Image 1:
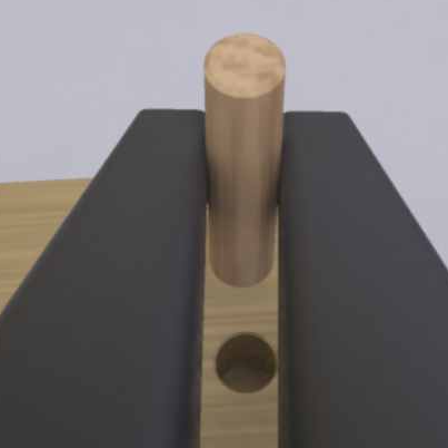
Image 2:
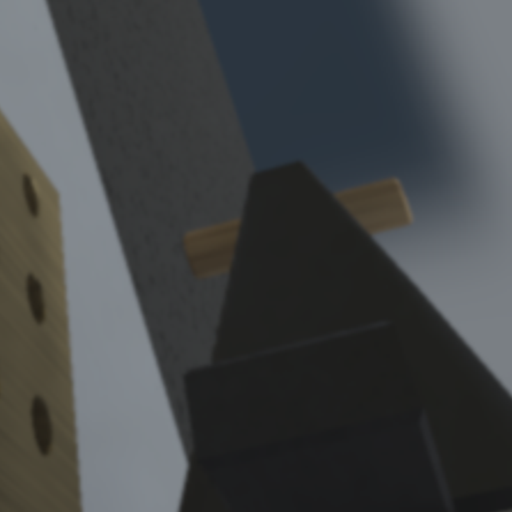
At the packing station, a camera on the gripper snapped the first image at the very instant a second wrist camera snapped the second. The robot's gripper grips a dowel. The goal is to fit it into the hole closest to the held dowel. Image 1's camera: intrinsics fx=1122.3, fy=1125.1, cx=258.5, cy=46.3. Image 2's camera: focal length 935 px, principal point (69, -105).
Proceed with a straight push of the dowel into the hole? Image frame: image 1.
Yes. It's lined up and straight, so push it straight in.
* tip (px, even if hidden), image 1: (241, 260)
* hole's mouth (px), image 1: (245, 362)
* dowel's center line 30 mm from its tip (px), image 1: (244, 63)
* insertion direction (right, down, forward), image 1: [0.00, 0.64, 0.77]
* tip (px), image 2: (190, 256)
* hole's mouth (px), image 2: (36, 298)
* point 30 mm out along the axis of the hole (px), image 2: (236, 245)
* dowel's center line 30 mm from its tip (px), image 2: (403, 200)
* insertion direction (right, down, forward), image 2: [-0.93, 0.32, 0.17]
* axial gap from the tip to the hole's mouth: 23.3 mm
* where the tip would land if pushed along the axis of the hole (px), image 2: (35, 297)
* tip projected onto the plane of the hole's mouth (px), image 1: (243, 362)
